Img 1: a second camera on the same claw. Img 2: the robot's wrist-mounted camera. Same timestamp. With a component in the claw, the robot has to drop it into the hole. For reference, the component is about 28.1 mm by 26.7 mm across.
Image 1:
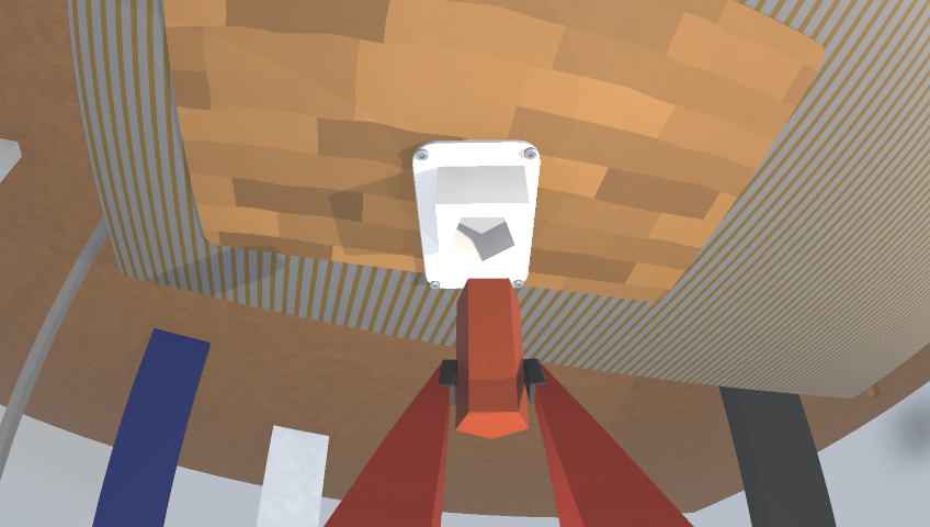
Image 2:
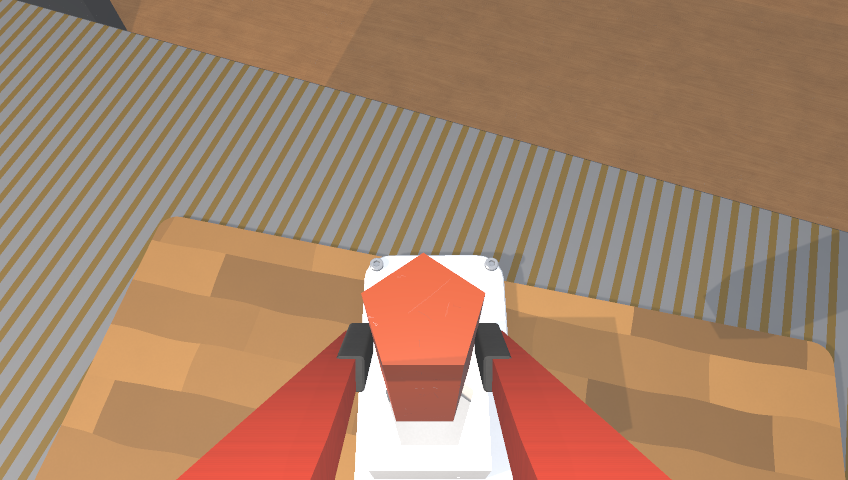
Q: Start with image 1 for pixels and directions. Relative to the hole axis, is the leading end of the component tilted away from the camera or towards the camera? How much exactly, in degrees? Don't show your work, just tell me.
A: 0°
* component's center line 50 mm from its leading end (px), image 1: [491, 398]
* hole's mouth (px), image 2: [429, 405]

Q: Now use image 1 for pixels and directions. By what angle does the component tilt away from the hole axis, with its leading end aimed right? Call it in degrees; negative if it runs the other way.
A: 0
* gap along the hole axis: 36.1 mm
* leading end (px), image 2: [424, 382]
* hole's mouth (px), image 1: [482, 238]
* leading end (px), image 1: [488, 295]
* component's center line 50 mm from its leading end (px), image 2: [423, 328]
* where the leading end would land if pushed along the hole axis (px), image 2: [425, 407]
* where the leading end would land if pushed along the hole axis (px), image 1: [485, 237]

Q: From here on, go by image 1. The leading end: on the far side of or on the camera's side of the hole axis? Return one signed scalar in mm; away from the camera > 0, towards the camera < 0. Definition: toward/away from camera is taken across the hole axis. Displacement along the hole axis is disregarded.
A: -0.6
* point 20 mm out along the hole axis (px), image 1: [483, 269]
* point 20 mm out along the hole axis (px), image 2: [429, 392]
